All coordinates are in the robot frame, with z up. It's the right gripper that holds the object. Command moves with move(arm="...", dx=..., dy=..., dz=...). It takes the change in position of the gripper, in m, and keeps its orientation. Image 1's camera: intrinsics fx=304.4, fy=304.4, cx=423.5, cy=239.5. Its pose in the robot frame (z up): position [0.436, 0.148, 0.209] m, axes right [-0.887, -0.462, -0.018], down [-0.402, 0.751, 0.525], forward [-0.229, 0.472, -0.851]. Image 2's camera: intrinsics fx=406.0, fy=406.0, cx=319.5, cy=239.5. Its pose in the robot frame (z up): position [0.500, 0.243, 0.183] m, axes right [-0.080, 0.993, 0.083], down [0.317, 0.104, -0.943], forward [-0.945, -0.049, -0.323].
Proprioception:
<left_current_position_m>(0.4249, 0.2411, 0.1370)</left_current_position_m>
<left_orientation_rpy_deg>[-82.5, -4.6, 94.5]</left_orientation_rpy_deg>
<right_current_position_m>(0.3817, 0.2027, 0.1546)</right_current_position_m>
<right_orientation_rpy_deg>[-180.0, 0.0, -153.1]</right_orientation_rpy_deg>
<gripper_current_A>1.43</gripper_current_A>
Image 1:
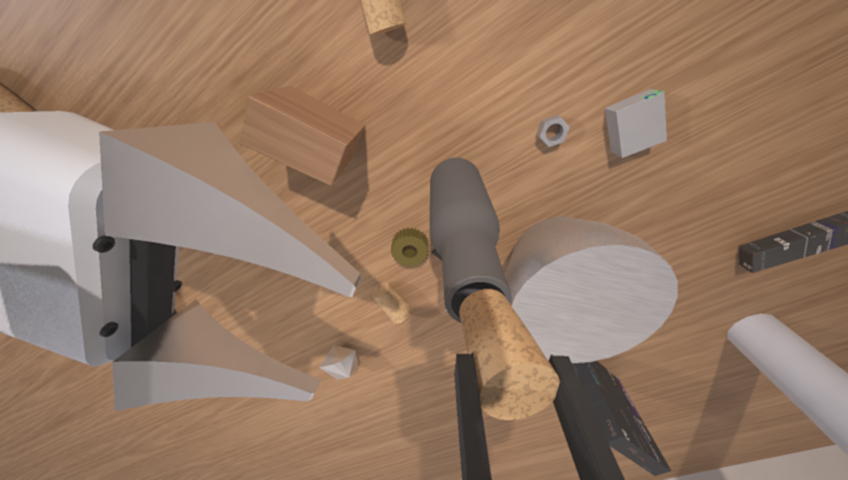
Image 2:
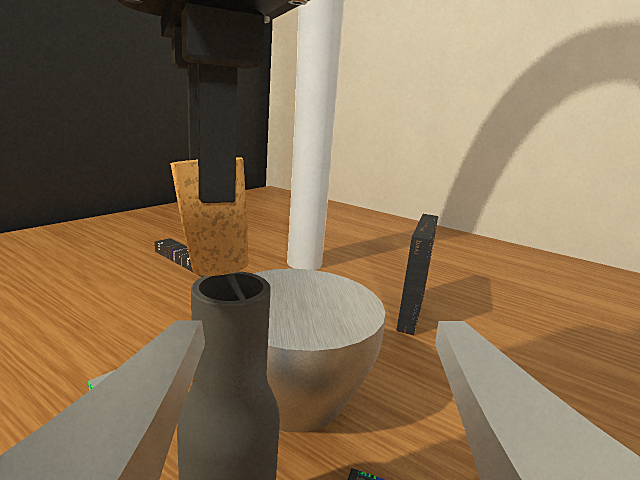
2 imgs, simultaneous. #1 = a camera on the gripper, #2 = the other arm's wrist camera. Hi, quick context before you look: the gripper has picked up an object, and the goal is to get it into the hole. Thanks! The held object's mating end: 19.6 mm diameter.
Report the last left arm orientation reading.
[-82.5, -4.6, 94.5]

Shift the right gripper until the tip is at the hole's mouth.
move(arm="right", dx=-0.0009, dy=0.0033, dz=-0.0069)

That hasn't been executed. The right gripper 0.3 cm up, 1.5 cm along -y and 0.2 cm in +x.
move(arm="right", dx=0.0020, dy=-0.0150, dz=0.0030)
